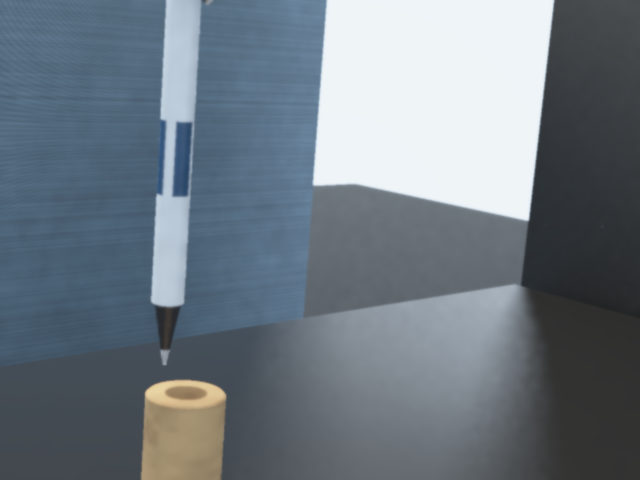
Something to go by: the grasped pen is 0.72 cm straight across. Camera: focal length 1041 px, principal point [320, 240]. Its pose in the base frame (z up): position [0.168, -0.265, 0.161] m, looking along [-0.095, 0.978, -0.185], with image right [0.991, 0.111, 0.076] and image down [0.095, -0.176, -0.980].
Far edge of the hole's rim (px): [186, 385]
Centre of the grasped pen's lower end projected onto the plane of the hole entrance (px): [164, 365]
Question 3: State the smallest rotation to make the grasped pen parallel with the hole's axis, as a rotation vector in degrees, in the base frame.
[-2, -1, 0]
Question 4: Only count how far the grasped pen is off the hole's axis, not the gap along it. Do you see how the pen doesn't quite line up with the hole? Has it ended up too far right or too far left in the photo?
It's ended up too far left.
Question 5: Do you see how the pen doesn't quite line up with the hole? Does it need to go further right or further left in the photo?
It needs to go further right.
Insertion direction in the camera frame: [-0.08, 0.98, 0.19]
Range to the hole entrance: 22.3 cm
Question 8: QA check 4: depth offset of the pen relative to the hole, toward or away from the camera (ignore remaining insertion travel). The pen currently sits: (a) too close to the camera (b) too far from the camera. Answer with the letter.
b
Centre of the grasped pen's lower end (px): [164, 364]
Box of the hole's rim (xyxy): [164, 385, 207, 400]
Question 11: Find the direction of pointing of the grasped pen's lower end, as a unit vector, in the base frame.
[-0.01, 0.03, -1.00]
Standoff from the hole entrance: 0.2 mm
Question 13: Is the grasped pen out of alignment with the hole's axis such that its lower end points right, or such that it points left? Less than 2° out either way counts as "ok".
ok
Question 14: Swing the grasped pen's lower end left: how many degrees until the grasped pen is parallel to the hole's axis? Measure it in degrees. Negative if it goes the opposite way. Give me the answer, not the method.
0
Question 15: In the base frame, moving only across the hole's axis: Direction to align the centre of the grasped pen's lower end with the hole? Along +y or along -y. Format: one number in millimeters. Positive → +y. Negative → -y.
-16.5
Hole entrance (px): [186, 392]
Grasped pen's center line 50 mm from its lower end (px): [176, 145]
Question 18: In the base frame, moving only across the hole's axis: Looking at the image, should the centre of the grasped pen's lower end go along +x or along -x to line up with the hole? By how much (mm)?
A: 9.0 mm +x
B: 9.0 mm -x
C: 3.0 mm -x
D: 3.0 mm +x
A
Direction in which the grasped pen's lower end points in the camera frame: [-0.08, 0.97, 0.21]
